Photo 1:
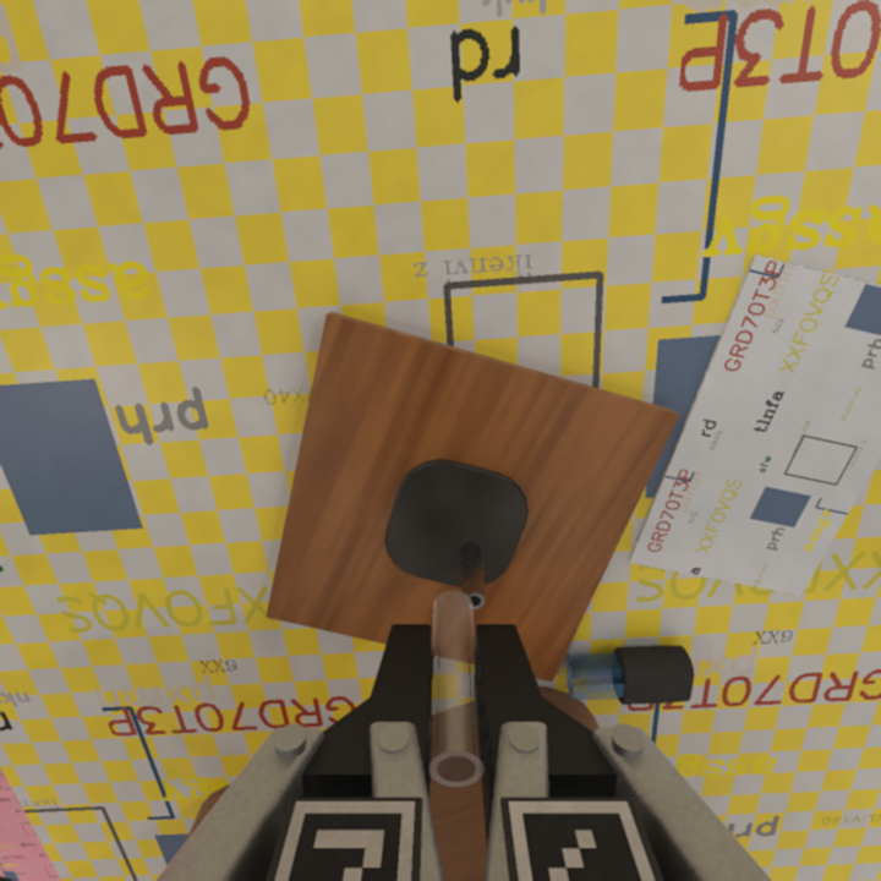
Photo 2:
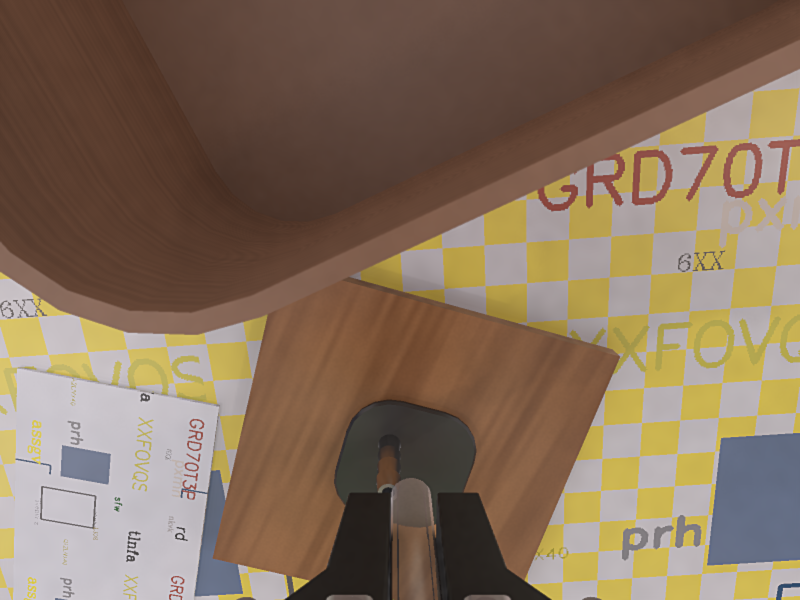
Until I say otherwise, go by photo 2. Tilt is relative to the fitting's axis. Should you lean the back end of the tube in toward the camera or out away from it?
away
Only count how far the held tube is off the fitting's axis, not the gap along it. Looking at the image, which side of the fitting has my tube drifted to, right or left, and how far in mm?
Right, 5.2 mm
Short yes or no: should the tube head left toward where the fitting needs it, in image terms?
Yes
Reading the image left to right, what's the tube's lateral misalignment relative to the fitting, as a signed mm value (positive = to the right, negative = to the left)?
+5.2 mm
